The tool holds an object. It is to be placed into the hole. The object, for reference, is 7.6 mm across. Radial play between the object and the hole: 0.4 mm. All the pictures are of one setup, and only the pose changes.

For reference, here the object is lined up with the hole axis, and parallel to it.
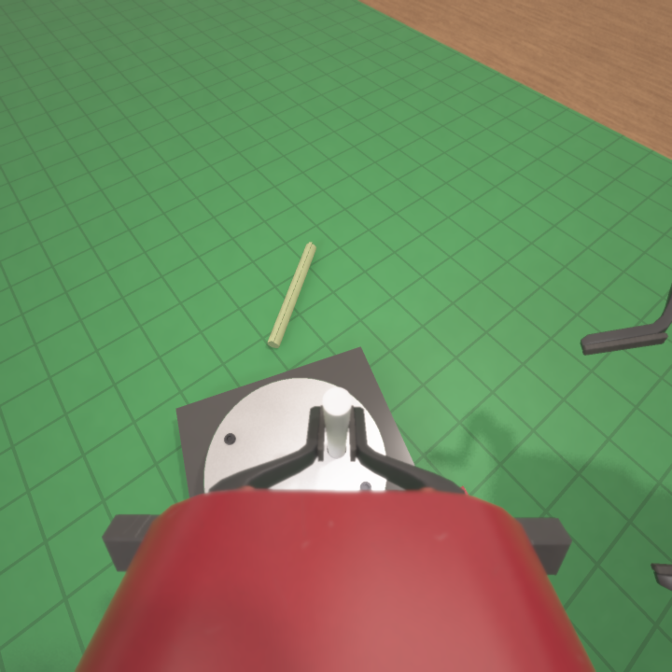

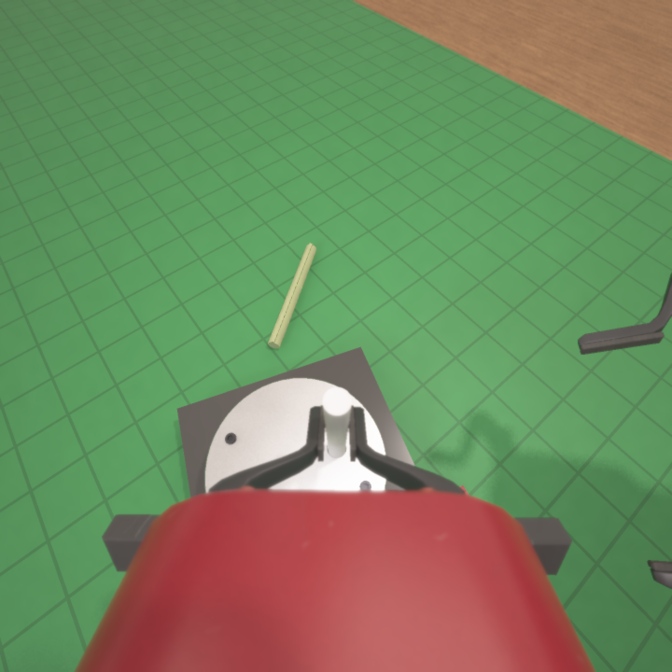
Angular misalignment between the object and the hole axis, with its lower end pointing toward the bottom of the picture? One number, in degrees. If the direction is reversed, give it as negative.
0
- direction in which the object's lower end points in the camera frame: [0.00, 0.48, 0.88]
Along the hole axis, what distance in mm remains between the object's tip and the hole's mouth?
Hard to tell when looking along the axis: roughly 0 to 3 mm. A side view would help.

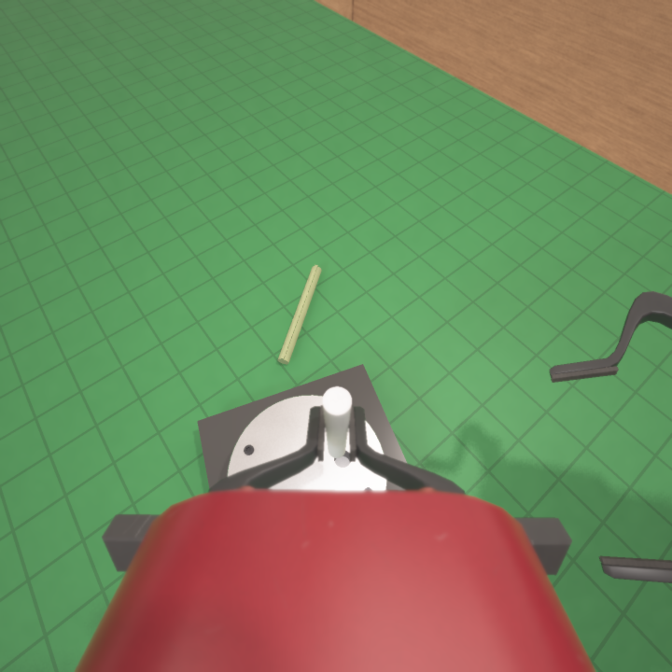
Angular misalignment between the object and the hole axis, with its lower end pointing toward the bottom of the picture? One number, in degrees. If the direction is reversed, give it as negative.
0
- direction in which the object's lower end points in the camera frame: [0.00, 0.48, 0.88]
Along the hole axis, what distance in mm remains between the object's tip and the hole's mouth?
Hard to tell when looking along the axis: roughly 8 to 27 mm. A side view would help.

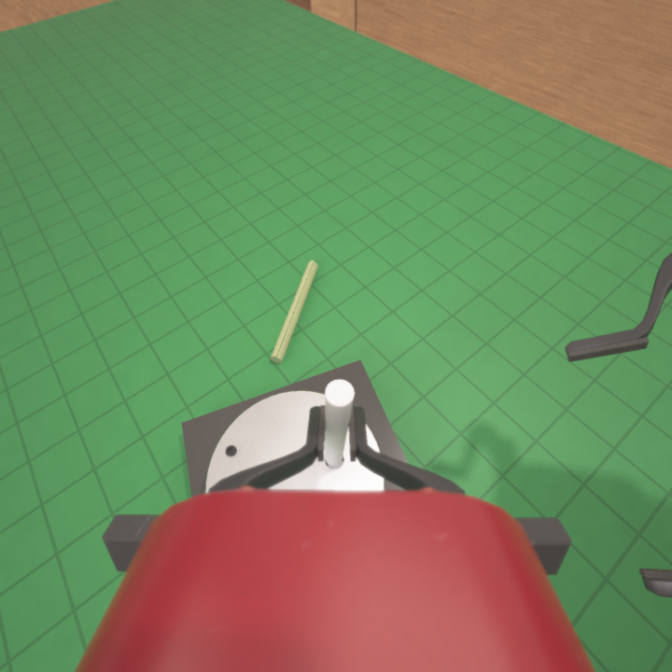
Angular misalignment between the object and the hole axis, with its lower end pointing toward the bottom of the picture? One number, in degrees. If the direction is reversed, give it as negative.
2
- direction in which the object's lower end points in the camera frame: [-0.03, 0.55, 0.83]
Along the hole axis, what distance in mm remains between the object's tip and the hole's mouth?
Hard to tell when looking along the axis: roughly 0 to 8 mm. A side view would help.

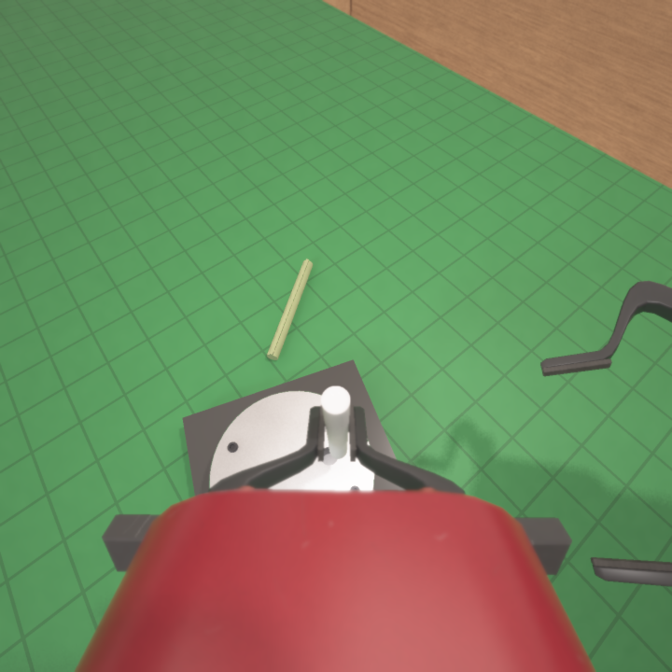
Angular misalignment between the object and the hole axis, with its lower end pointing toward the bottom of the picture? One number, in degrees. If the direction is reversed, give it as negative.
1
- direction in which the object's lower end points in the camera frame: [0.02, 0.49, 0.87]
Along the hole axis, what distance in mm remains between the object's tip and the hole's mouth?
Hard to tell when looking along the axis: roughly 2 to 21 mm. A side view would help.
